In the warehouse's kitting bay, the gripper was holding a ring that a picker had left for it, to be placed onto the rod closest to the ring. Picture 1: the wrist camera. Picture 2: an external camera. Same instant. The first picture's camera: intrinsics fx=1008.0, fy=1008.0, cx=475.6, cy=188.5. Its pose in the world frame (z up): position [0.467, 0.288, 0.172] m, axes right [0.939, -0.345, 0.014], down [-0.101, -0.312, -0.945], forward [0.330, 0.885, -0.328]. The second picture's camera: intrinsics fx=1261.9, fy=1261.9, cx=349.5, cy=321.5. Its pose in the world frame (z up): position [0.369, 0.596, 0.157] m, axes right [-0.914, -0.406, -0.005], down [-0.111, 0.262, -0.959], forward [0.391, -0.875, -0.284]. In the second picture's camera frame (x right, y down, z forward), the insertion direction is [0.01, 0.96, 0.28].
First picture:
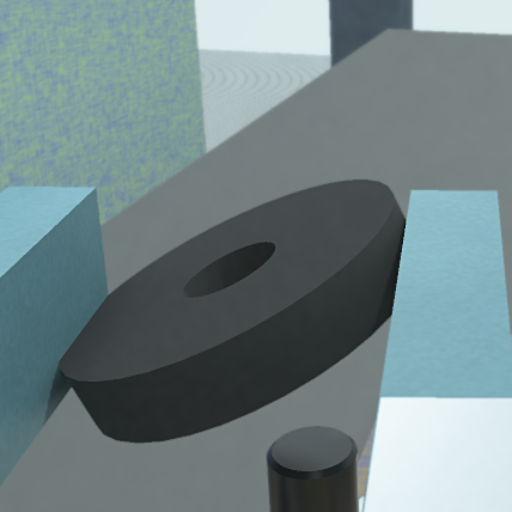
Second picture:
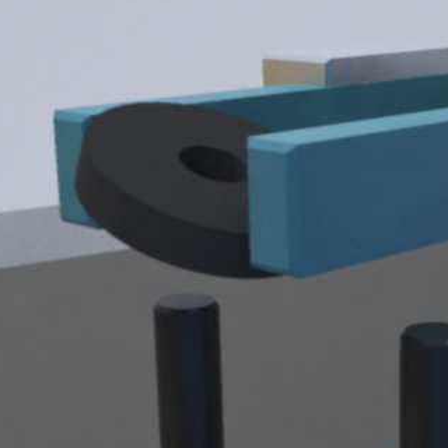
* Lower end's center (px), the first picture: (261, 326)
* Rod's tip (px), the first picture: (312, 447)
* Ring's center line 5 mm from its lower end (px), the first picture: (243, 294)
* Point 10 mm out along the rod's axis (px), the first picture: (309, 382)
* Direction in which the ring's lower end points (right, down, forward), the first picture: [0.38, 0.86, 0.33]
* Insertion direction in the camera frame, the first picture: [-0.01, 0.94, 0.33]
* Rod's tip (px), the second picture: (185, 300)
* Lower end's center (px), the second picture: (202, 207)
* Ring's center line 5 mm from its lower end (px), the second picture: (209, 183)
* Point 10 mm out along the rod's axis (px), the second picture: (183, 247)
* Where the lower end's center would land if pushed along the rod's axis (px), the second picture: (206, 306)
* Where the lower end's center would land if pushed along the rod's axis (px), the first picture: (268, 447)
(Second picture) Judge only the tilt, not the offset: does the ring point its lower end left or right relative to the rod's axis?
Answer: Left
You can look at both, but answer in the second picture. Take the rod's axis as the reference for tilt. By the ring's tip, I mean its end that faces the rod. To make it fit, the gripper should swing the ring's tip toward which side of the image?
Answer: Right
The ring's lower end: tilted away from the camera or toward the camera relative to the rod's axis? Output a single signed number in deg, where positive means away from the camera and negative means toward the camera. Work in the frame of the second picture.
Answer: 17.8
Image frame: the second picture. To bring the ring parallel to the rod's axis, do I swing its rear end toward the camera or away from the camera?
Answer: Away
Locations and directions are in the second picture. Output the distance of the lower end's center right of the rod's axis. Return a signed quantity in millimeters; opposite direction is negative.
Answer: 3.7
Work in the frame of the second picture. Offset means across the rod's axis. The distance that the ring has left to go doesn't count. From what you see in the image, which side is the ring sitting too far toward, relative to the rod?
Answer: The right
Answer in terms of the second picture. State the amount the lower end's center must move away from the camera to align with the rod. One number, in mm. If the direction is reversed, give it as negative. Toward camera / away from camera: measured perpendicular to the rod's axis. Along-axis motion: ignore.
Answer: 4.5
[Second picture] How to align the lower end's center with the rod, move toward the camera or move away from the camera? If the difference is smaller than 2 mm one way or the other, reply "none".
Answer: Away
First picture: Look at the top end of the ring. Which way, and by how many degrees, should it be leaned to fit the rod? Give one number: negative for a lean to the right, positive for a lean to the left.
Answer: -23.2°
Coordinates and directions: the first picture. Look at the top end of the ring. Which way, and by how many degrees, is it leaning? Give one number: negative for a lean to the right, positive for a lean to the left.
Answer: +23.2°
